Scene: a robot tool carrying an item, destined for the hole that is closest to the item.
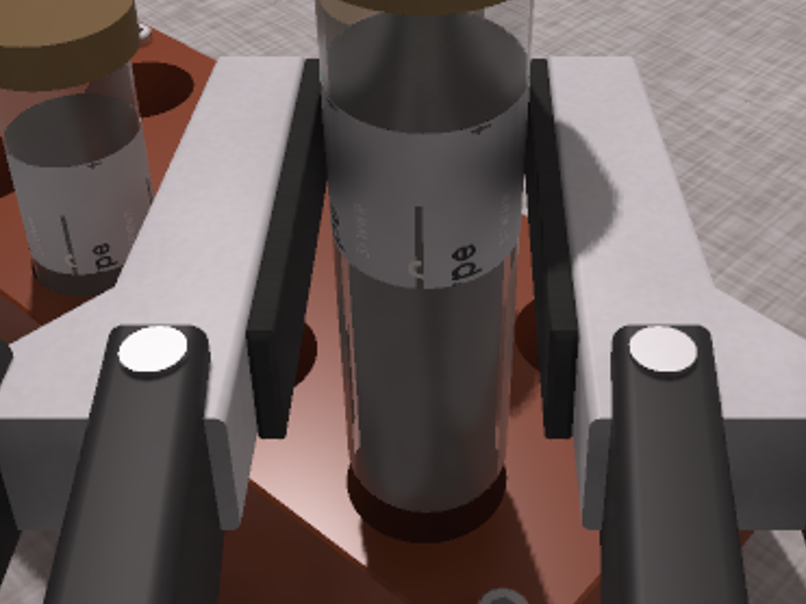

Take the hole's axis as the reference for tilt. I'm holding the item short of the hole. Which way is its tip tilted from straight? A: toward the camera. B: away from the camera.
B

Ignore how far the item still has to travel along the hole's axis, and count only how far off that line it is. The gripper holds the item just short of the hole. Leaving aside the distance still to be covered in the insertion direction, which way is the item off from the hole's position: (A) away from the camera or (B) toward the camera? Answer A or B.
B
